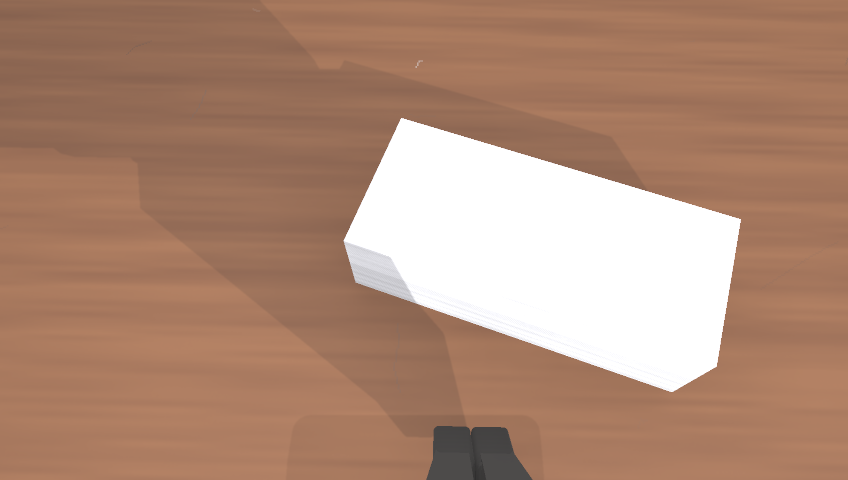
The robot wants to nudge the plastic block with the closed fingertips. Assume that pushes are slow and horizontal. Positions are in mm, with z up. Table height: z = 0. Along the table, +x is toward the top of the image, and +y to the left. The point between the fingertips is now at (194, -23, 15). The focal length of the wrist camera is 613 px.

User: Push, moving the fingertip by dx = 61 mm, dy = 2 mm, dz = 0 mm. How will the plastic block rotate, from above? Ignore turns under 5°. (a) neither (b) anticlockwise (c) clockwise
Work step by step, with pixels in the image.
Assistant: The push goes from (469, 462) to (457, 238).
In the image, it goes mostly up.
The center of mass is at (534, 253).
The push's line passes left of the center of mass.
Pushing up, left of the center of mass, turns it clockwise.
Answer: c

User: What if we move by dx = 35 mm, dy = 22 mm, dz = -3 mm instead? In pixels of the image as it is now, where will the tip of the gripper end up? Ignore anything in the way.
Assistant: (385, 328)

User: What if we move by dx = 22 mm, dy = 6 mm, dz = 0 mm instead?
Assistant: (443, 374)
